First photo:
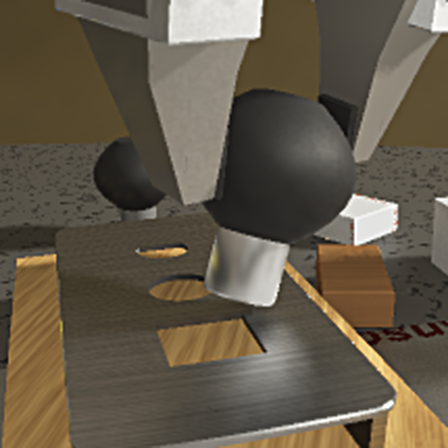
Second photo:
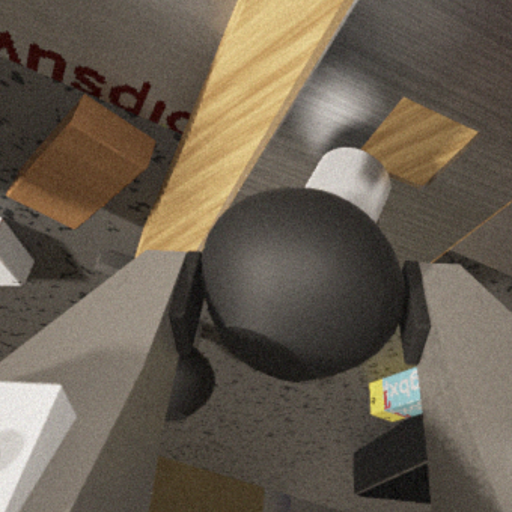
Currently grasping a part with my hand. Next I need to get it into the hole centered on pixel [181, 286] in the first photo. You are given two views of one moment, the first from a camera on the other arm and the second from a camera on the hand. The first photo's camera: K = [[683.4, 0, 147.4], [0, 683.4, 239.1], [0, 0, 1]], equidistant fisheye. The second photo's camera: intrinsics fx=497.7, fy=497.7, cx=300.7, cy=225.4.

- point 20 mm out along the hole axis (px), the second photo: (346, 293)
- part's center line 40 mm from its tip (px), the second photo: (270, 341)
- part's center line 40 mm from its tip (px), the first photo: (285, 110)
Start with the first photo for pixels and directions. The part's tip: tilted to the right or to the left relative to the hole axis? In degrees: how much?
left, 17°
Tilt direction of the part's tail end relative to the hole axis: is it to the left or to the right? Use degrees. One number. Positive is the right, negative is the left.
17
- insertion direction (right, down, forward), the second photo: [0.04, -0.79, 0.62]
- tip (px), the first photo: (238, 295)
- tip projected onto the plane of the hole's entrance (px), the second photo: (354, 161)
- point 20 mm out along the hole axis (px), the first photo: (177, 205)
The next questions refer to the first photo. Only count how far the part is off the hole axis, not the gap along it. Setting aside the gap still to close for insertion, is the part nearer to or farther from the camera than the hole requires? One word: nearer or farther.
nearer
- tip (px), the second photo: (355, 175)
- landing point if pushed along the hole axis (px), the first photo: (238, 314)
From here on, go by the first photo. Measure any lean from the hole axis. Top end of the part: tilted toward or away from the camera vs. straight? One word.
away
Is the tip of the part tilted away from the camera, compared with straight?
No
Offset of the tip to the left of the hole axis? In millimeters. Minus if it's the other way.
-12.6
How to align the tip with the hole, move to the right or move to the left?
left
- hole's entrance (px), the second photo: (345, 221)
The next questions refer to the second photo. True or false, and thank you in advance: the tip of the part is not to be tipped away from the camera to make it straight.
True
